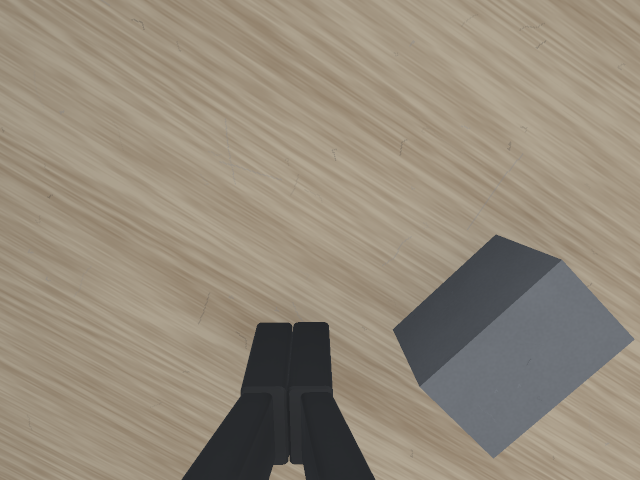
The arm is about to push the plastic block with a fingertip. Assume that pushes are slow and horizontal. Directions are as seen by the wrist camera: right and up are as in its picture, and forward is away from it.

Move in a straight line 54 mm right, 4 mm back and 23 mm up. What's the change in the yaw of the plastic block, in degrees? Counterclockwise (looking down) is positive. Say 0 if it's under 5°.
-23
